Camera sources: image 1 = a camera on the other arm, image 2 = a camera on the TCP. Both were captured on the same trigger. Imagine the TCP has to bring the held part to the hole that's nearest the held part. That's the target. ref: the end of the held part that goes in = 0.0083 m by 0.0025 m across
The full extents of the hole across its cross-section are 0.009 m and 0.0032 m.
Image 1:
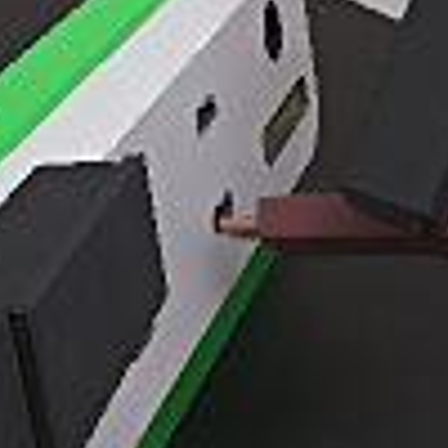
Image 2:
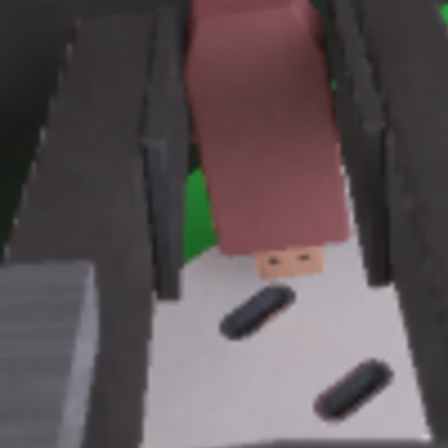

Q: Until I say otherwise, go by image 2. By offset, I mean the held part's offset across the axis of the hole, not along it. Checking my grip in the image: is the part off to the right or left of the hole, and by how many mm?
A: Right, 5 mm

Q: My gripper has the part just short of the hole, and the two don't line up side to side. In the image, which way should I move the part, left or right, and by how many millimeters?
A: Left, 5 mm

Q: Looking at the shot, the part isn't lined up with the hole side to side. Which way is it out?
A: Right

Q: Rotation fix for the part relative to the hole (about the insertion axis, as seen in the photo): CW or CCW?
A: CCW

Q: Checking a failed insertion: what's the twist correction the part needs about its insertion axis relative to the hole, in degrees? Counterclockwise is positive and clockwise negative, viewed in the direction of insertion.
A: 38°

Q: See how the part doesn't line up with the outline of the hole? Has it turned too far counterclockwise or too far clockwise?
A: clockwise

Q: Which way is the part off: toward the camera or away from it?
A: Away from the camera, 3 mm.

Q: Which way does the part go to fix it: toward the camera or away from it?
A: Toward the camera, 3 mm.

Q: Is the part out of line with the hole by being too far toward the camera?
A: No
